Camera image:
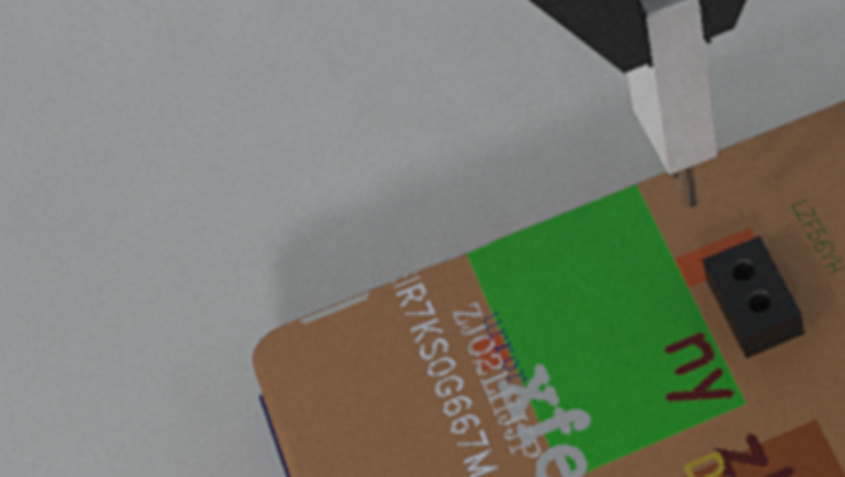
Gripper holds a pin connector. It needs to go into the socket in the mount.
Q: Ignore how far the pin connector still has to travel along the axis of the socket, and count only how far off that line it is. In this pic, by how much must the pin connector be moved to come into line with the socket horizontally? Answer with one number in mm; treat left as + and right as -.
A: -5.8 mm

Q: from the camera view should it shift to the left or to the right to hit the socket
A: to the right

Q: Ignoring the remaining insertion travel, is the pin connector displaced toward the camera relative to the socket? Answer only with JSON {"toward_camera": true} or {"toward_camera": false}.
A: {"toward_camera": false}

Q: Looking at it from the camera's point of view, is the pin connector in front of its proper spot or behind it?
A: behind

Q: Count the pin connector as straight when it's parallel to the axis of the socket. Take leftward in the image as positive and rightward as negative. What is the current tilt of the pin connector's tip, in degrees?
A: 2.6°

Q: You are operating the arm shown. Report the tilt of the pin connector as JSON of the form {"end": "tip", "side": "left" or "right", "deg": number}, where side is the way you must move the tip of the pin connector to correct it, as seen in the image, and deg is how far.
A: {"end": "tip", "side": "right", "deg": 2.6}
